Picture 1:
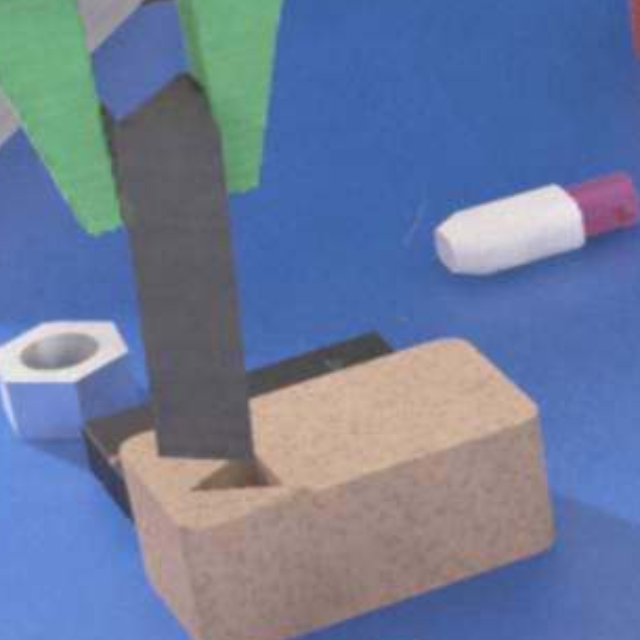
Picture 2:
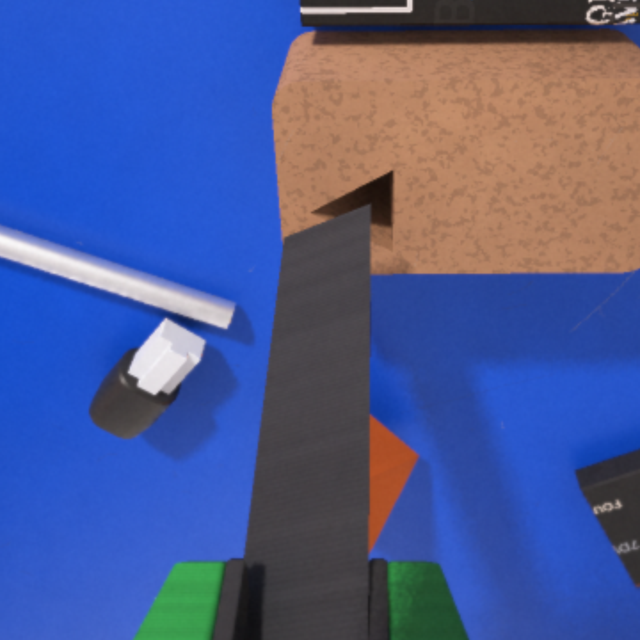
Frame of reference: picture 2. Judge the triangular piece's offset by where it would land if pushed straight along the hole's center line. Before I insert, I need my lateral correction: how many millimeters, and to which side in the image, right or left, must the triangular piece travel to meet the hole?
4.1 mm, right
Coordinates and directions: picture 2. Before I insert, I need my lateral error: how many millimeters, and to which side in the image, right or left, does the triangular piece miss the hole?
4.1 mm, left
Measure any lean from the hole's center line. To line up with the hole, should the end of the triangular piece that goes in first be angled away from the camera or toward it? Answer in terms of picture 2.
away
